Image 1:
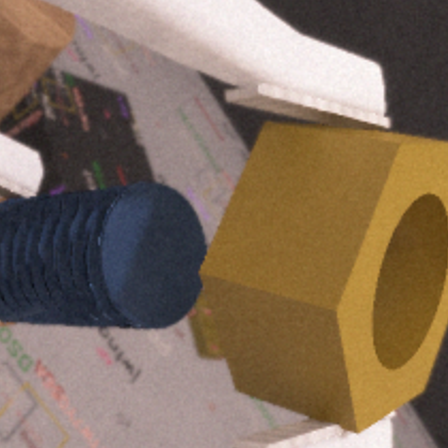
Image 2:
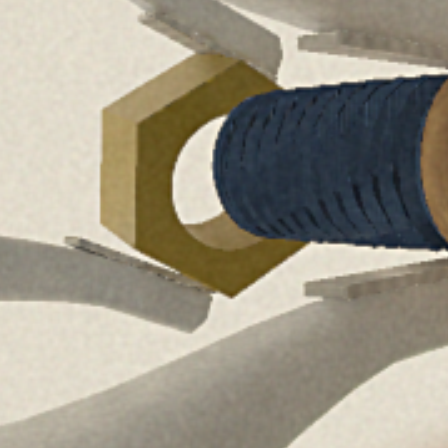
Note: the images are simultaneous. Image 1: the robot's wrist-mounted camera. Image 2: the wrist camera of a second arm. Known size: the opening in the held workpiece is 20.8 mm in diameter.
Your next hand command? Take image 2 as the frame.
Swing the held workpiece's back end 11° down in the image and 10° towards the camera, pivoting on its leading end. Move the held workpiece 0.002 m up in the image and 0.006 m towards the camera. Then push it straight on.
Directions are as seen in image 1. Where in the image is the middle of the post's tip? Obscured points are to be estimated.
(160, 255)
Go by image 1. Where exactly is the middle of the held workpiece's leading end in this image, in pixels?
(290, 251)
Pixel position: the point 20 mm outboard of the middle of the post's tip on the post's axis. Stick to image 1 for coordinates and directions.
(282, 251)
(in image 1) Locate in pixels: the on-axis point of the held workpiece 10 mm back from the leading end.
(360, 269)
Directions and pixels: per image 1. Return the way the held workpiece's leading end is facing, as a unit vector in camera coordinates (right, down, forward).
[-0.86, -0.21, 0.46]
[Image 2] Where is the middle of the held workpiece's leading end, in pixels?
(236, 182)
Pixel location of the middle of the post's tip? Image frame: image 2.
(269, 165)
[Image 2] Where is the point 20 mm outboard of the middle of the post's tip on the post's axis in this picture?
(187, 166)
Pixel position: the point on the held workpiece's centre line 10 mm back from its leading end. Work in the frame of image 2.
(209, 170)
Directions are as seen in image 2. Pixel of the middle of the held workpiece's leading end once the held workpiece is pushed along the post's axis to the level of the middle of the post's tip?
(305, 182)
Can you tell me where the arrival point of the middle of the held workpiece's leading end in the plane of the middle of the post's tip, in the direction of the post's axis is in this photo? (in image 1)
(195, 255)
